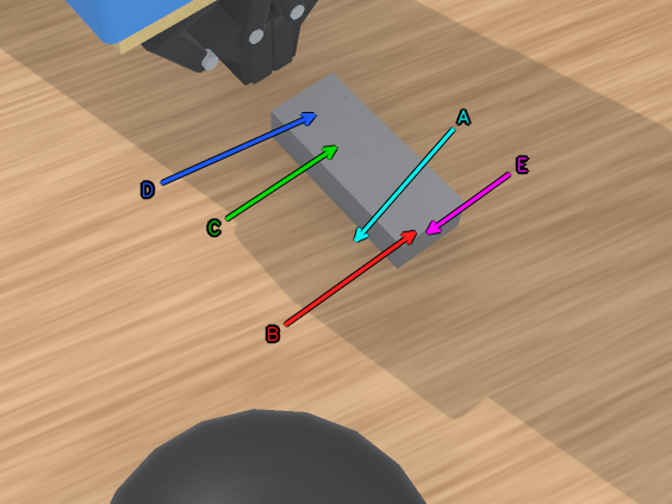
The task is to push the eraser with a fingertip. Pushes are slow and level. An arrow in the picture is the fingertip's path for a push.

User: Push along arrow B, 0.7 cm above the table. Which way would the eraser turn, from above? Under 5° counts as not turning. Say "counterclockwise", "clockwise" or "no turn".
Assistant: counterclockwise
